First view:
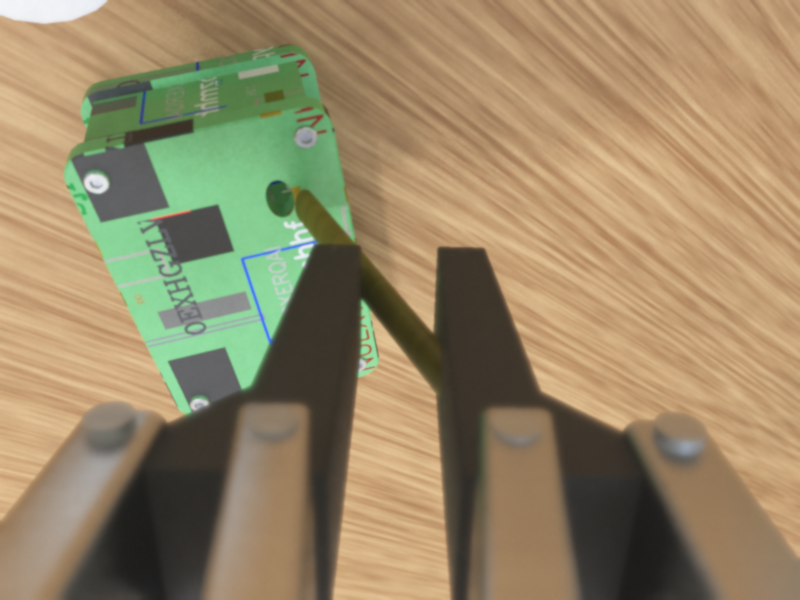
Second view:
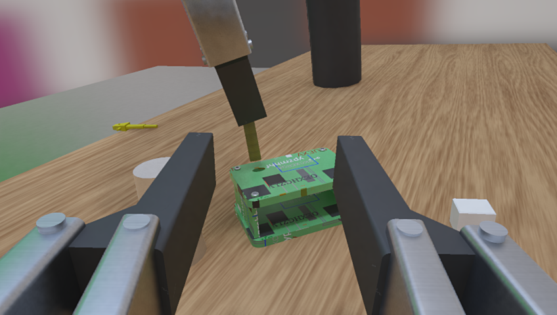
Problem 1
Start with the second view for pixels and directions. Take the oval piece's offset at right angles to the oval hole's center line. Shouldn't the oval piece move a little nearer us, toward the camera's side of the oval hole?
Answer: Yes
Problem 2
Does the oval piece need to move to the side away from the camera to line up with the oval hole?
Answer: No
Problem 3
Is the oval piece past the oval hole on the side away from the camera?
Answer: Yes
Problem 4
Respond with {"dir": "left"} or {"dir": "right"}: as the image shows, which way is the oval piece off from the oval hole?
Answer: {"dir": "left"}
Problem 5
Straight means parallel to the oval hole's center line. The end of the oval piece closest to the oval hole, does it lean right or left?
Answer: It leans right.
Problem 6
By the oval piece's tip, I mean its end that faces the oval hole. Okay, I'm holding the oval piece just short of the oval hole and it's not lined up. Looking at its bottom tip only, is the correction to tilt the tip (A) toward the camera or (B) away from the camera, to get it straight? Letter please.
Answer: B
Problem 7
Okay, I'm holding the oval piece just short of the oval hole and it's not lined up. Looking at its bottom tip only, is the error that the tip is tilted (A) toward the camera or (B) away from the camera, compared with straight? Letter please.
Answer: A
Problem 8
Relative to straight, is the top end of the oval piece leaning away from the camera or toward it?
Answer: It leans 14 degrees away from the camera.
